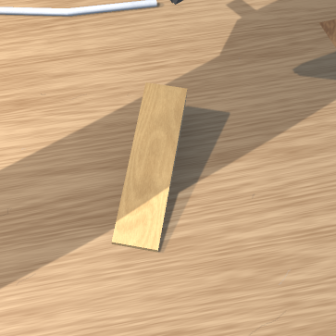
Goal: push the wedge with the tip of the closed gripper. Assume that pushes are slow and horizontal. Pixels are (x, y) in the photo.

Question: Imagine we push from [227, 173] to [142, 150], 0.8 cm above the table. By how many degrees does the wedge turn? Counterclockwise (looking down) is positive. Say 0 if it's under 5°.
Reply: -31
